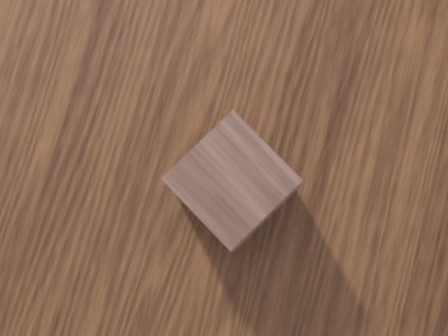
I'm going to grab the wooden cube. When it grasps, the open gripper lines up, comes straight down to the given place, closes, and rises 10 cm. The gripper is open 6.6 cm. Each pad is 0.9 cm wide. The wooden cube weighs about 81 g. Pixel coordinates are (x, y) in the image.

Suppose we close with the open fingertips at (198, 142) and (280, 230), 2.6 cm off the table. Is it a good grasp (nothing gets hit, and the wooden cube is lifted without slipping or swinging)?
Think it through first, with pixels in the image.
Way in: clear.
The fingers overlap it by 2.6 cm from their tips.
Width at the pads: 5.0 cm
Once gripped, the pads press on it head-on.
Weight: about 81 g
Center of mass: (233, 184), 0.2 cm horizontally from the middle of where it's gripped
The pads can hold that.
Answer: Yes.
